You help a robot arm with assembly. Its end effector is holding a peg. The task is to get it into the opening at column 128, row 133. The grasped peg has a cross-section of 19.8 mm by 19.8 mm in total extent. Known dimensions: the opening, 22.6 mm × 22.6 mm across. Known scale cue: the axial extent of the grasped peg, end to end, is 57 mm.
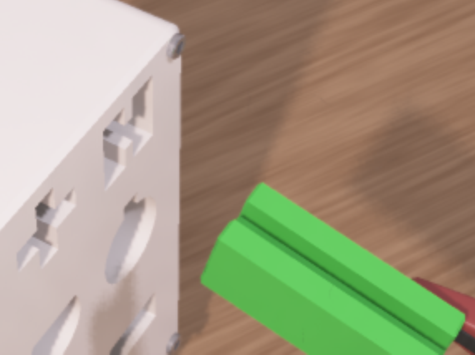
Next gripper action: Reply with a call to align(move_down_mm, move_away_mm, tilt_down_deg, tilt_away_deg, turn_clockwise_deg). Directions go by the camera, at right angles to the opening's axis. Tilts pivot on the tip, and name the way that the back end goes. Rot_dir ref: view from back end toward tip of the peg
align(-11.2, 10.6, -8, -11, 0)
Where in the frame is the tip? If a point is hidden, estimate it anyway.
[229, 231]
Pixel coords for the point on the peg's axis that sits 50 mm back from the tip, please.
[408, 349]
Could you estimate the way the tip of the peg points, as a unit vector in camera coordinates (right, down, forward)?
[-0.84, -0.52, 0.17]
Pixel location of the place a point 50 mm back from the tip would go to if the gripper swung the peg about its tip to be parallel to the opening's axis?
[420, 321]
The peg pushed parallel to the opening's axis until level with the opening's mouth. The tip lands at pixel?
[94, 167]
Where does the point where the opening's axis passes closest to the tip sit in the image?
[260, 193]
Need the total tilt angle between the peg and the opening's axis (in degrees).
14 degrees
